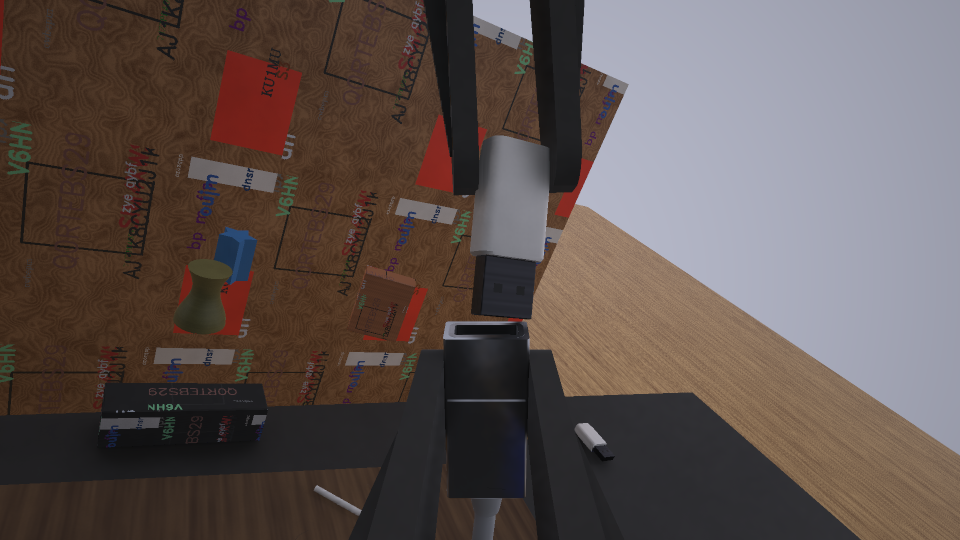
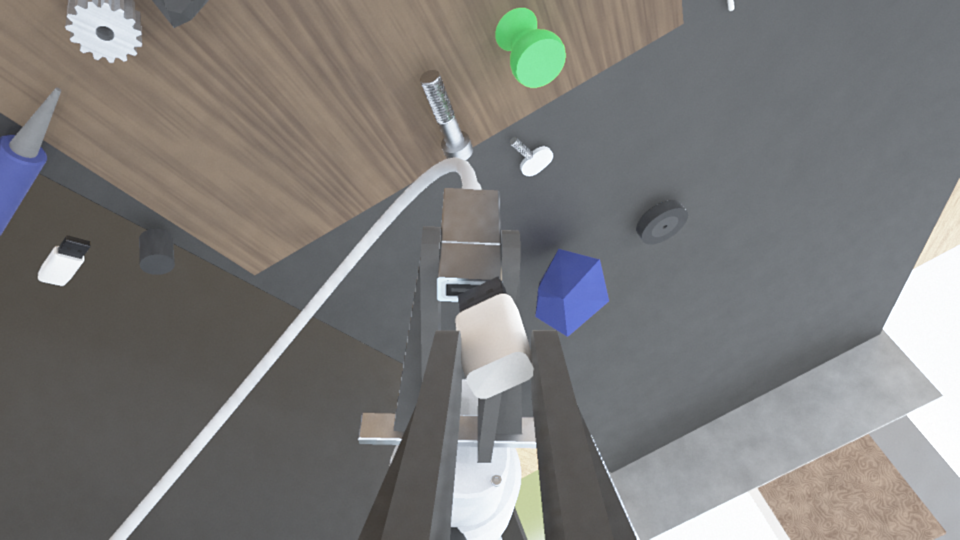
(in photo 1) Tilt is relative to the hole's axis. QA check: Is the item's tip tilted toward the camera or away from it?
The tip is tilted 20.6° toward the camera.

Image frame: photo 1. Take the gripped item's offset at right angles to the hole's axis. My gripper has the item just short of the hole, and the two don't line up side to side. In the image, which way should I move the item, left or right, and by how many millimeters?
Left, 3 mm

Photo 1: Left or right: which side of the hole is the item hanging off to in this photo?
right

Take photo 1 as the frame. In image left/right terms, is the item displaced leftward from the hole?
No

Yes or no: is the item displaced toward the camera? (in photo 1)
No

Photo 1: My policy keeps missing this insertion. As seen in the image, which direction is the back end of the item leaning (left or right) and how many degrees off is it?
Right, 4.9 degrees
